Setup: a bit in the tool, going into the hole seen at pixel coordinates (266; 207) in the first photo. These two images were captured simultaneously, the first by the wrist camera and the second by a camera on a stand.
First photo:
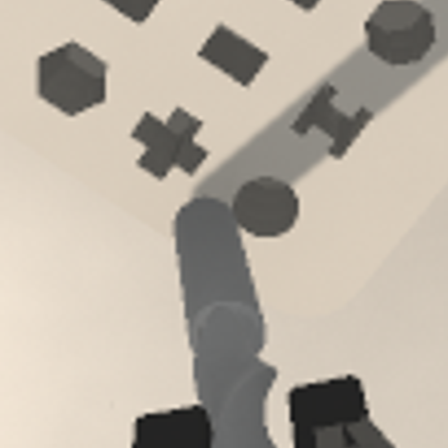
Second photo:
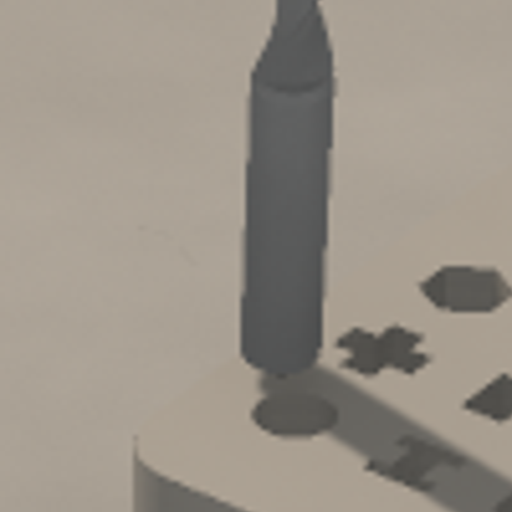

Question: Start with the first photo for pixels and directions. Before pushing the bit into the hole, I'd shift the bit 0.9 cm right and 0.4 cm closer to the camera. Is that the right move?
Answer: No. Swing the bit's back end 9 degrees left and 3 degrees farther from the camera, pivoting on its leading end. Then make that move, and slide it straight in.
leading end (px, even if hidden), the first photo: (204, 224)
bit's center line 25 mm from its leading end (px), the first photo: (216, 281)
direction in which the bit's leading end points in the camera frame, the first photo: [-0.06, -0.29, 0.96]
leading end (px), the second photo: (280, 353)
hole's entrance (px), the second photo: (294, 414)
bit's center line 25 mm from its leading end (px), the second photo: (287, 201)
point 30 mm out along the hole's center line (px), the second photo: (299, 207)
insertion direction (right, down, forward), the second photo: [0.00, 0.86, 0.51]
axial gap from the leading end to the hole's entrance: 0.3 cm
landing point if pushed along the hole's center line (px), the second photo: (279, 372)
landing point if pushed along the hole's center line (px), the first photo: (206, 218)
